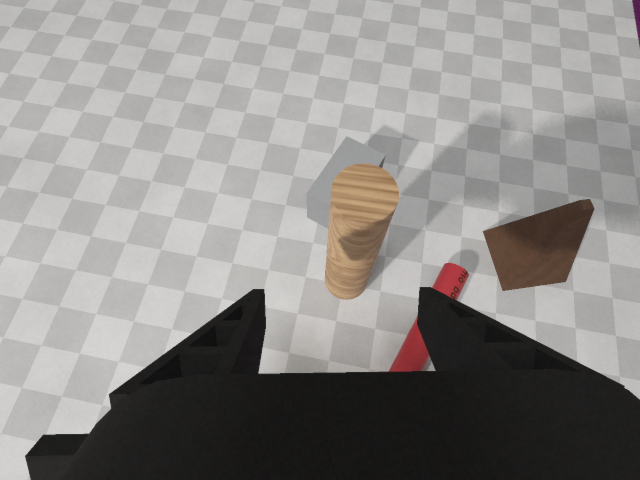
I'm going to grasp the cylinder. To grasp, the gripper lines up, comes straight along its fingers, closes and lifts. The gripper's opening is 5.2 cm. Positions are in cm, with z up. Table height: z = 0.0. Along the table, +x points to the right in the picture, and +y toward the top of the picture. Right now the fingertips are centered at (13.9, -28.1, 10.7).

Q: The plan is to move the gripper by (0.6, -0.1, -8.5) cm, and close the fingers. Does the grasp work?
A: No

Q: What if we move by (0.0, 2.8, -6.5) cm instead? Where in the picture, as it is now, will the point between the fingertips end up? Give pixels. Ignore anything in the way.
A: (332, 286)

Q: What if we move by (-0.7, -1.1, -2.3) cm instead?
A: (320, 350)

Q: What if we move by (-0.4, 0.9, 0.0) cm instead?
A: (328, 281)

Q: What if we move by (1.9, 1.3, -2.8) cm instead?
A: (383, 294)
